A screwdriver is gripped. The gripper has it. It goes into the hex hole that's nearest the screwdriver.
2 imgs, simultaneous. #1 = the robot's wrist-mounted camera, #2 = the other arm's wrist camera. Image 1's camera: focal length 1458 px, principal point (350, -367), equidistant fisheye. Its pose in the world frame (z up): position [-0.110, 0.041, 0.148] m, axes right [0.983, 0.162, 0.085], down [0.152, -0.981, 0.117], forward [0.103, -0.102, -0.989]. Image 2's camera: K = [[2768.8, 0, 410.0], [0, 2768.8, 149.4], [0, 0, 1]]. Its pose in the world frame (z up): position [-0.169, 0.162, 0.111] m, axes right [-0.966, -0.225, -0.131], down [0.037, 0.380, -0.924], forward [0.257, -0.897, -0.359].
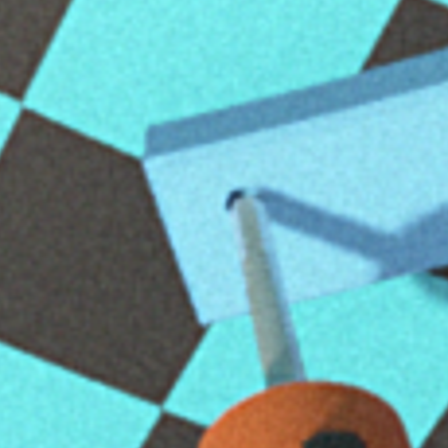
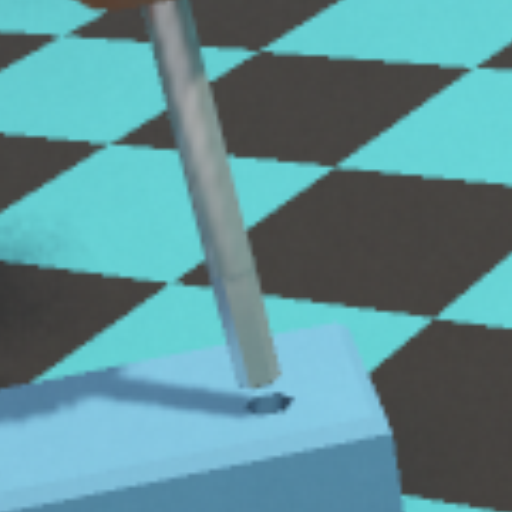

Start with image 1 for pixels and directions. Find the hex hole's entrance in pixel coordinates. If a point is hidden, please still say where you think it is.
(244, 203)
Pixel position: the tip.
(247, 208)
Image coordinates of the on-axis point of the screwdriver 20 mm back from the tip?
(274, 329)
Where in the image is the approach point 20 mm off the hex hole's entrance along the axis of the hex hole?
(248, 303)
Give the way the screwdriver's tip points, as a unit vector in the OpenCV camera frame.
[-0.18, -0.23, 0.96]
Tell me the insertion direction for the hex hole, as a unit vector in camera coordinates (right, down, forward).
[-0.09, -0.12, 0.99]
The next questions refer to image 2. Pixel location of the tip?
(260, 382)
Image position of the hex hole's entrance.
(269, 404)
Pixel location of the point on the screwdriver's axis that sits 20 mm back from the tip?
(202, 154)
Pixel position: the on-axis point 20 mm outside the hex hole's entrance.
(232, 184)
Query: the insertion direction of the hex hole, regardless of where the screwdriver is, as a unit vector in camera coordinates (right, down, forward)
[0.13, 0.92, 0.36]
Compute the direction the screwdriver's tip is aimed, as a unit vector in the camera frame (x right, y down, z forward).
[0.22, 0.95, 0.23]
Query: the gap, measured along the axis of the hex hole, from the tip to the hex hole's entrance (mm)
2
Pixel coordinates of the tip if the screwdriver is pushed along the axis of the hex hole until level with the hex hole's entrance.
(264, 408)
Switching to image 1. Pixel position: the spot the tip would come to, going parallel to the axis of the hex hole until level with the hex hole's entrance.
(246, 197)
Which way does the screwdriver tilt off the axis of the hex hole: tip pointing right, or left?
Left
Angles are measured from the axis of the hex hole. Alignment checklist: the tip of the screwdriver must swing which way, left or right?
right
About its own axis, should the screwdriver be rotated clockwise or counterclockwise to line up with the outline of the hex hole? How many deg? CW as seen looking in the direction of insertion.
Unclear from this view: probably between 22 degrees clockwise and 8 degrees counterclockwise. A closer look or another angle would help.
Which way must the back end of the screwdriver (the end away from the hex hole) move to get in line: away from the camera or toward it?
Toward it
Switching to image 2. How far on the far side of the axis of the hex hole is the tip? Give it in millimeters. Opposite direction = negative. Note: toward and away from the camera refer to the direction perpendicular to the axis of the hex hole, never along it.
-1
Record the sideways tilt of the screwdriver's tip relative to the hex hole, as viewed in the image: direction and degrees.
Right, 4°
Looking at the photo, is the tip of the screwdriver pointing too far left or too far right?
It's pointing too far right.
